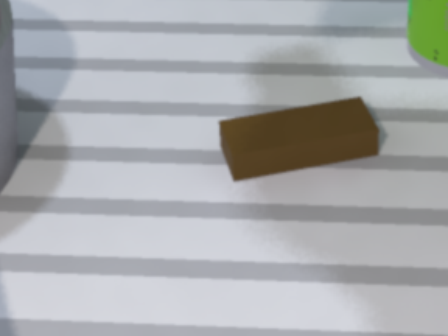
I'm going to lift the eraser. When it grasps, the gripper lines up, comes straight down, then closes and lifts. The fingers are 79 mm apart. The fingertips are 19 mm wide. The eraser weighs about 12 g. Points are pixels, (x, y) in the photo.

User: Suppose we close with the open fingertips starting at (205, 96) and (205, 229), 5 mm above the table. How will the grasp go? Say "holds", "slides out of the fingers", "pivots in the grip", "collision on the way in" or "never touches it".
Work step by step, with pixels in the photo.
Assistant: Way in: clear.
The fingers overlap it by 7 mm from their tips.
They meet a corner or a slope.
That's too steep for friction to hold.
Answer: slides out of the fingers
